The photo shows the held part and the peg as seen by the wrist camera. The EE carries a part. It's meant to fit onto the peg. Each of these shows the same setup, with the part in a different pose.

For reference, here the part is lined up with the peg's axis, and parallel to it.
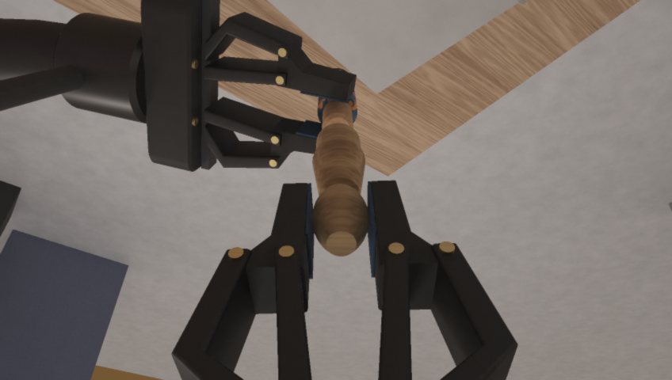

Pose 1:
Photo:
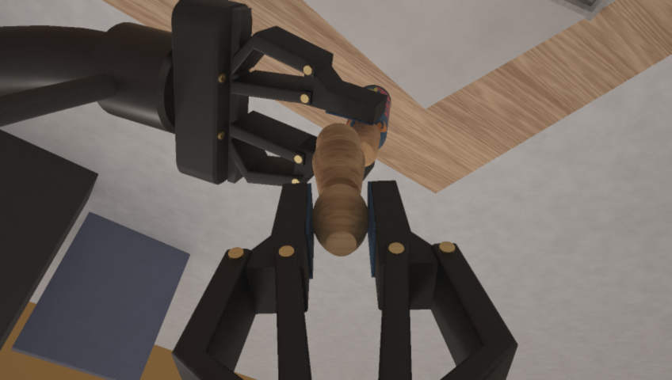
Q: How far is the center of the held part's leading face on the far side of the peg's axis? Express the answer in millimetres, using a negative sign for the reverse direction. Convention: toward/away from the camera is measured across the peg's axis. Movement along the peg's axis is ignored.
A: -2
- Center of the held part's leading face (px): (338, 143)
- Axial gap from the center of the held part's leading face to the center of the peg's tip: 2 mm

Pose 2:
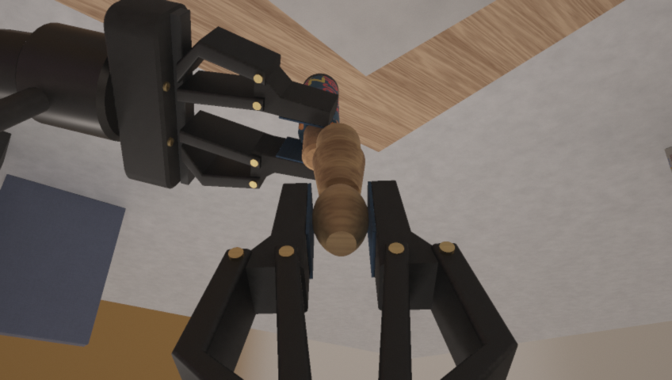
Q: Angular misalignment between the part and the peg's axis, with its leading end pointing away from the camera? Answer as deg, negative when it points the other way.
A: 8
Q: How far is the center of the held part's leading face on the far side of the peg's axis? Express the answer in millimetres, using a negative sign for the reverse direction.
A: -10
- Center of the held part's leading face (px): (338, 143)
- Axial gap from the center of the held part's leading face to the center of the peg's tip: 2 mm

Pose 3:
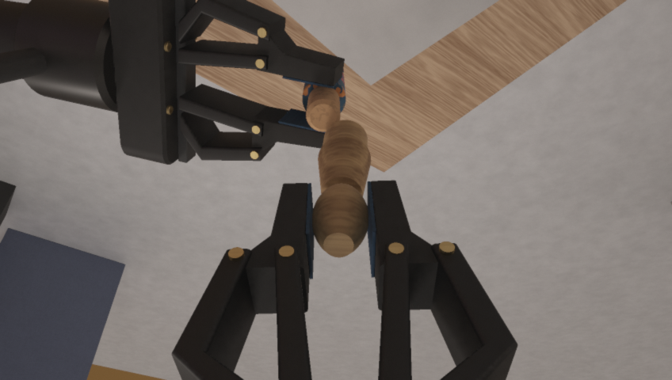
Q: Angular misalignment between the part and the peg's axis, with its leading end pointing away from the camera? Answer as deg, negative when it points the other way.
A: -1
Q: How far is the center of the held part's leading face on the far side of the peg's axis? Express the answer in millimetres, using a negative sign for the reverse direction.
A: 12
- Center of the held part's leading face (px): (345, 140)
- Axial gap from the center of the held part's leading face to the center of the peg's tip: 2 mm

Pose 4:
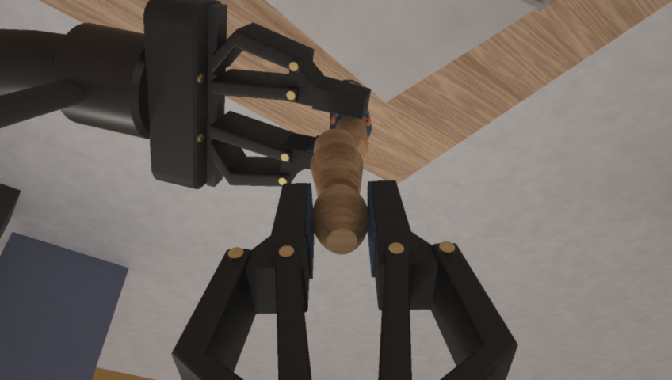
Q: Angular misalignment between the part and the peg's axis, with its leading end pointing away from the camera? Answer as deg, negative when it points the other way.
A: 3
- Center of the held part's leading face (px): (335, 149)
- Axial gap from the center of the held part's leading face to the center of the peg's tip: 2 mm

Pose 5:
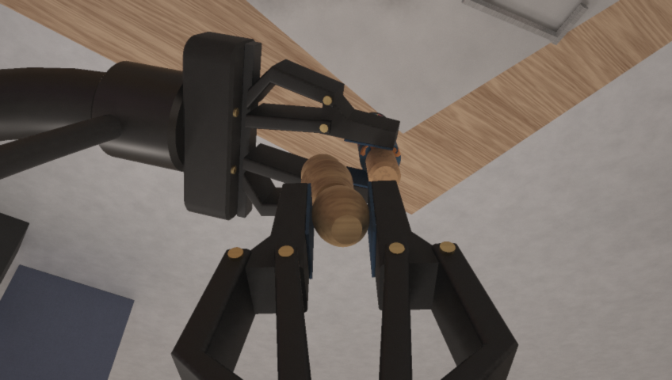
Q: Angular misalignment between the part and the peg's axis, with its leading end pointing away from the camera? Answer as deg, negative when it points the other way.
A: 10
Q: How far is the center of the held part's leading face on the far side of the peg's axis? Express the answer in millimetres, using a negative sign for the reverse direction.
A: -6
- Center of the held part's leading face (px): (322, 174)
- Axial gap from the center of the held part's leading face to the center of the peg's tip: 3 mm

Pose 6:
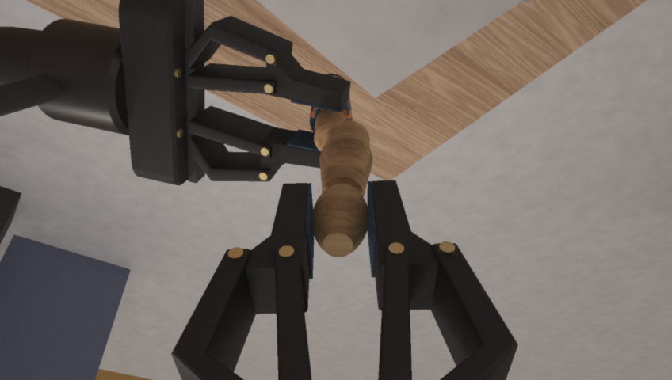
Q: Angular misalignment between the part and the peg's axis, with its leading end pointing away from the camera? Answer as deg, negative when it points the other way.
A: -1
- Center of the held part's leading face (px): (348, 140)
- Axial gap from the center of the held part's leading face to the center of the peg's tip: 1 mm

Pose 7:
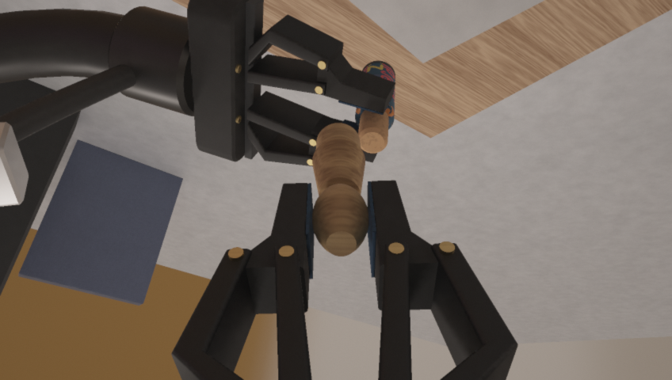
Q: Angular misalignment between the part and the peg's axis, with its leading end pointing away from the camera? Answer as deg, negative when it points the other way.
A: 11
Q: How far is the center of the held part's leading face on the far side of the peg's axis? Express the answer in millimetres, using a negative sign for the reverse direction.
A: -12
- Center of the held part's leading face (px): (338, 143)
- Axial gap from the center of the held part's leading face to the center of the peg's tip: 25 mm
